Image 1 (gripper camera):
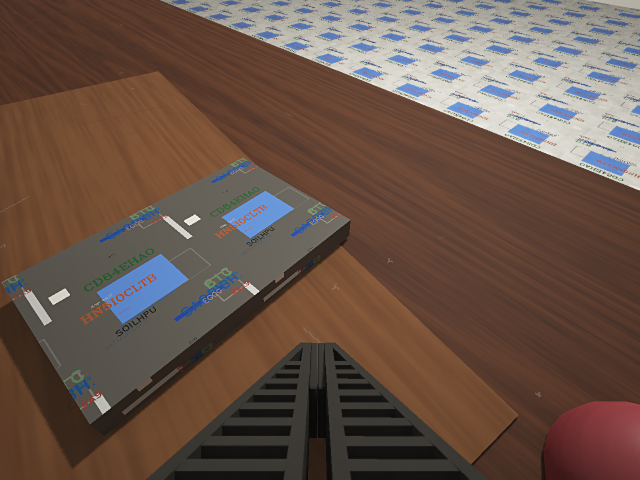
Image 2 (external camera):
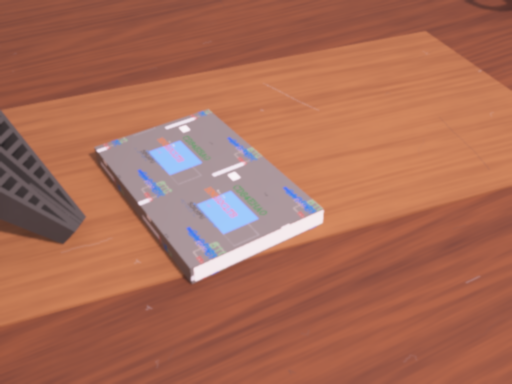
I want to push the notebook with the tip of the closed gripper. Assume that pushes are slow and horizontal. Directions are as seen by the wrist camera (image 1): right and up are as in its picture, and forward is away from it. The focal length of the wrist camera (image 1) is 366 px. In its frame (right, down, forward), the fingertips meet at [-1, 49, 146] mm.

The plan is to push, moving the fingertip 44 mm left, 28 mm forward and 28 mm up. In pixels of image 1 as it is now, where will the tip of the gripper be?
[226, 283]

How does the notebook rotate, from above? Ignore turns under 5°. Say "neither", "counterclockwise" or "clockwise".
neither
